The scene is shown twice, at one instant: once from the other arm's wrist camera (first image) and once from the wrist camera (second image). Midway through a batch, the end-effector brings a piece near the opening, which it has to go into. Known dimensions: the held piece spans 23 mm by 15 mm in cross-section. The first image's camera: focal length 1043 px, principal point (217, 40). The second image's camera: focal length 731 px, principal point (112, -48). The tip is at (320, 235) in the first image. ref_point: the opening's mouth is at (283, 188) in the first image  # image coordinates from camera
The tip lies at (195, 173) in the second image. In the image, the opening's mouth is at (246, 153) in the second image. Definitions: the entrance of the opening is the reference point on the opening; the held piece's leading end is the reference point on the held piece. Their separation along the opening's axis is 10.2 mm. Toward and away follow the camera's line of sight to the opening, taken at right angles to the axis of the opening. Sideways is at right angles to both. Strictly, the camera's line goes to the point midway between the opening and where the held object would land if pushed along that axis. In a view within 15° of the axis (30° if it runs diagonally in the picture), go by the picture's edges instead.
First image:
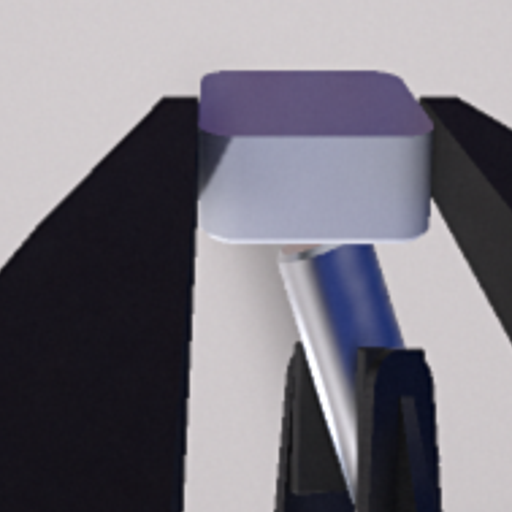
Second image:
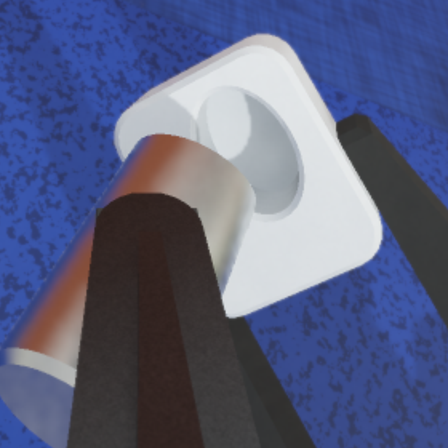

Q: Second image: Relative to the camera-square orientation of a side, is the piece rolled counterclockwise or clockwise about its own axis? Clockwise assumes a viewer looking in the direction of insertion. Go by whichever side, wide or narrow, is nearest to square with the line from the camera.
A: Counterclockwise
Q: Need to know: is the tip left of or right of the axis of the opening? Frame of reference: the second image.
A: Left
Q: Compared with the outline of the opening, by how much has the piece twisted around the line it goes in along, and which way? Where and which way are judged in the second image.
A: Anticlockwise, 37°.
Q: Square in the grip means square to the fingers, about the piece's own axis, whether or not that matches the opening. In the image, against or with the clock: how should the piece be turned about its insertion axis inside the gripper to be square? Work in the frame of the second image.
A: against the clock
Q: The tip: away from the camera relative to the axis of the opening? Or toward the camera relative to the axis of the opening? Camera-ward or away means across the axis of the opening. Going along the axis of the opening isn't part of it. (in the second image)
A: Away
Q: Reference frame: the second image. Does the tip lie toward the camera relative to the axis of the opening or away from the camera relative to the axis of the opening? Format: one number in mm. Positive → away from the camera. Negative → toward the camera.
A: +4.3
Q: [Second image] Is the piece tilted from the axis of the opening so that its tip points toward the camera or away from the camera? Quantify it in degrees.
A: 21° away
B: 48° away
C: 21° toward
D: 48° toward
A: C
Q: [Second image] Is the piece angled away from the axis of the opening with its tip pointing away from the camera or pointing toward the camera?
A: Toward
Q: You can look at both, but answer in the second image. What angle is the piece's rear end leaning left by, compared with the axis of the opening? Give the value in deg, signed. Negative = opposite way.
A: +1
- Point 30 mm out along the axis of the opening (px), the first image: (281, 339)
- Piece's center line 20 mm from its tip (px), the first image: (352, 336)
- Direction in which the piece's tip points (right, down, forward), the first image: [-0.30, -0.95, 0.00]
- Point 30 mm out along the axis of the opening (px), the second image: (225, 211)
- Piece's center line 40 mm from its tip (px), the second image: (98, 360)
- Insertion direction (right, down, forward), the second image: [0.28, -0.02, 0.96]
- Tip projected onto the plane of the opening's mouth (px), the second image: (204, 157)
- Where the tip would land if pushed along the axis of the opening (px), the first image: (322, 183)
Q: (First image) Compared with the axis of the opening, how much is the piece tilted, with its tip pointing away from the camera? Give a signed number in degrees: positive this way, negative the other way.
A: +11
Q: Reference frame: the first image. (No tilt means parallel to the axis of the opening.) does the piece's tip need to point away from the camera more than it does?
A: no
